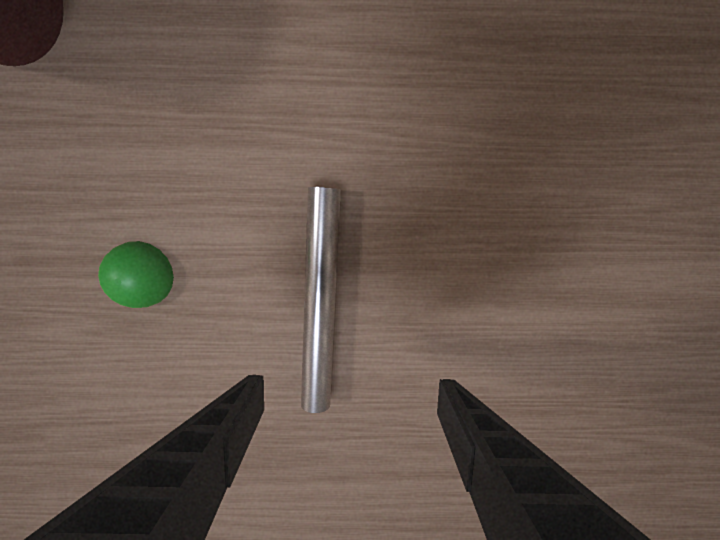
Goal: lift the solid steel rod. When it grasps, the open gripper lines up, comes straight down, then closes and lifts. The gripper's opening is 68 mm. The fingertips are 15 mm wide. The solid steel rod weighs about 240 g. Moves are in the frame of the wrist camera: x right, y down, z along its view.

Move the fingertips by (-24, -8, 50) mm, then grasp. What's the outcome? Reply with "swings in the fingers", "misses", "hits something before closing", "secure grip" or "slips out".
misses

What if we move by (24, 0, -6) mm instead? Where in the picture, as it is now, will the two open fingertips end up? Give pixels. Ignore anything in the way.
(324, 397) and (505, 401)

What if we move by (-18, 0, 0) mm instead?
(217, 392) and (391, 396)
